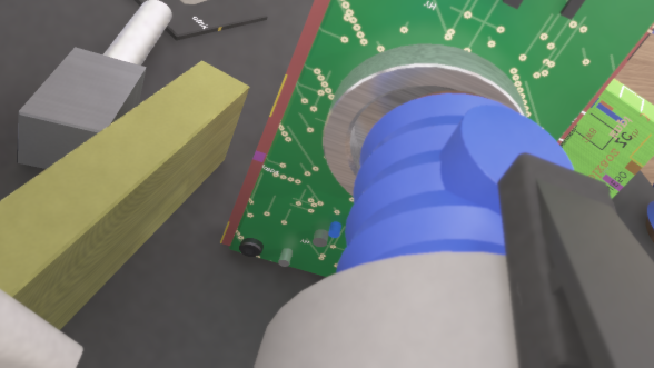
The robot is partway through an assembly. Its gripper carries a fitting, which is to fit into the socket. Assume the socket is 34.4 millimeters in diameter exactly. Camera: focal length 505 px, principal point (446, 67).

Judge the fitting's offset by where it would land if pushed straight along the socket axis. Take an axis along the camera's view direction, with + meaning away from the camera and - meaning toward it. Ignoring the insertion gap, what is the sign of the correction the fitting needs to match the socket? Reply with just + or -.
+
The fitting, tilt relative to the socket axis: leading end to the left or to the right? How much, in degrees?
0°
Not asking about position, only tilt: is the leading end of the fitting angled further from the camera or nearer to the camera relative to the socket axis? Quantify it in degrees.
0°
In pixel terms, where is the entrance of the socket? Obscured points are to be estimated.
(427, 152)
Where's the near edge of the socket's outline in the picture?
(427, 89)
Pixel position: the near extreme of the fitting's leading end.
(453, 90)
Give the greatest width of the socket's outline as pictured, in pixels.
155 px
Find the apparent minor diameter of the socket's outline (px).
115 px
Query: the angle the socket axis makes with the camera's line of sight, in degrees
43°
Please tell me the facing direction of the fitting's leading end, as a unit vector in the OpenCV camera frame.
[0.00, -0.55, 0.84]
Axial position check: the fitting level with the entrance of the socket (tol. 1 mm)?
yes
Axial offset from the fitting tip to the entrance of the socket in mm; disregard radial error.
0.1 mm
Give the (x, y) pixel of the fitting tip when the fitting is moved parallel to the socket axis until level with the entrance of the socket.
(451, 144)
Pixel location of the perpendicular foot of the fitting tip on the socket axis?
(427, 152)
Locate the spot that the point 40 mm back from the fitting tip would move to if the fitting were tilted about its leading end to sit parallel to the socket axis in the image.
(454, 321)
